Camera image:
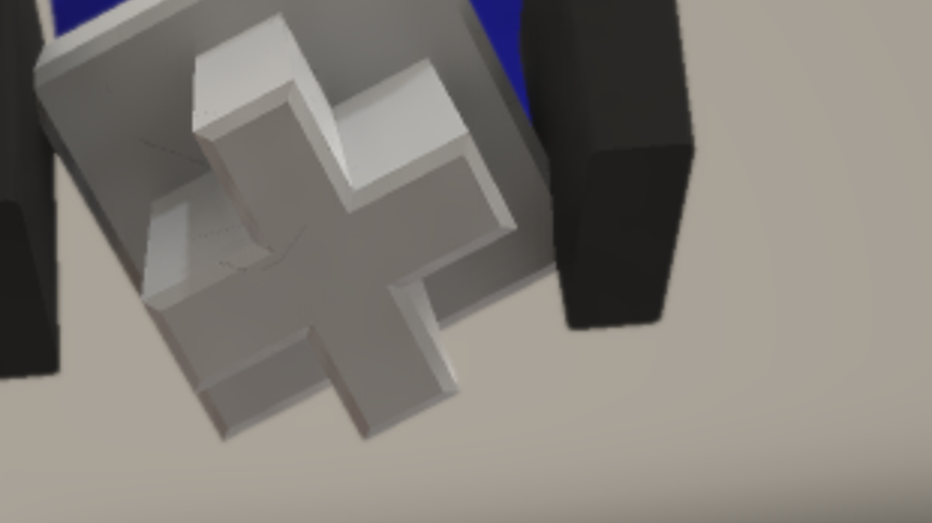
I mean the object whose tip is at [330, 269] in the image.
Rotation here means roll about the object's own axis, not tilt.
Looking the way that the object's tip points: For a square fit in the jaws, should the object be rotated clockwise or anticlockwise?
anticlockwise
